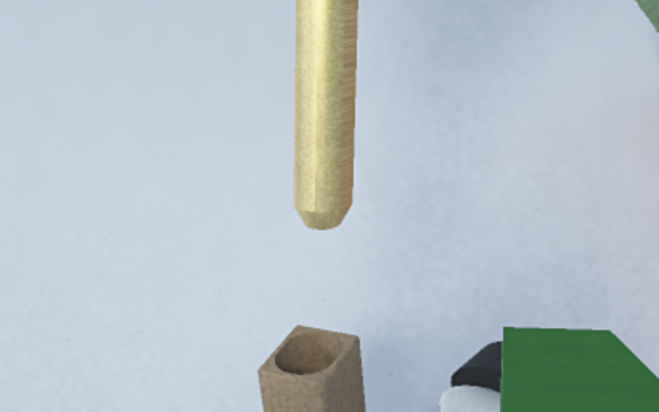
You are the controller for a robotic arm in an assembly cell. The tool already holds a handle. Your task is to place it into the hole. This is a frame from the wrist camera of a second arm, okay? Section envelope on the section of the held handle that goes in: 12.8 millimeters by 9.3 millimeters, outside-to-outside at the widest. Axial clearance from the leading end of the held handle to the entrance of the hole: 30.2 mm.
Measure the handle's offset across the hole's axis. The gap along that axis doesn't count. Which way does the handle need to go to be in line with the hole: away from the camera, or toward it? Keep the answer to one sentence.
It needs to go away from the camera.
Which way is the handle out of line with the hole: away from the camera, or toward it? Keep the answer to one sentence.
It is out of line toward the camera.
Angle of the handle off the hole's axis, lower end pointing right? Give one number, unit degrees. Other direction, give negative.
-7
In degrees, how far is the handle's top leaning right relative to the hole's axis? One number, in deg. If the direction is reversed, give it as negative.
7
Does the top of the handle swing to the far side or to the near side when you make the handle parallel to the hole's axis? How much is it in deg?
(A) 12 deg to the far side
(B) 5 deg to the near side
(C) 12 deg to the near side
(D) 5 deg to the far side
C
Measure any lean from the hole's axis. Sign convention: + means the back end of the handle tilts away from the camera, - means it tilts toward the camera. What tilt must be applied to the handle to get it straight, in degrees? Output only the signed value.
-12
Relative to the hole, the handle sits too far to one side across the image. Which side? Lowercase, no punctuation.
right
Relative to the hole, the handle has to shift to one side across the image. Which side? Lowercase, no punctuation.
left
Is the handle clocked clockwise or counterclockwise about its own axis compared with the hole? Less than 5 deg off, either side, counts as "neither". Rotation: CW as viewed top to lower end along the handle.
neither
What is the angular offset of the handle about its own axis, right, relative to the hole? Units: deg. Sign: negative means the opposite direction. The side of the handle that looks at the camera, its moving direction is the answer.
-2
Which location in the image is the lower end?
[323, 224]
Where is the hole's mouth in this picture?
[309, 352]
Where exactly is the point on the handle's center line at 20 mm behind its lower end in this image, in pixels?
[324, 116]
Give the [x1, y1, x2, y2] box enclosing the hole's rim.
[274, 331, 343, 374]
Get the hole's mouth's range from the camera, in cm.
23.9 cm
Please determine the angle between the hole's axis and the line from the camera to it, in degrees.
57
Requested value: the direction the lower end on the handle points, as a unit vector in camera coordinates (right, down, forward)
[-0.07, 0.93, 0.36]
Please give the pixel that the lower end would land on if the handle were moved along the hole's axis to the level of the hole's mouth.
[336, 358]
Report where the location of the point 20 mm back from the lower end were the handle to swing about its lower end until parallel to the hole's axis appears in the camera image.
[312, 123]
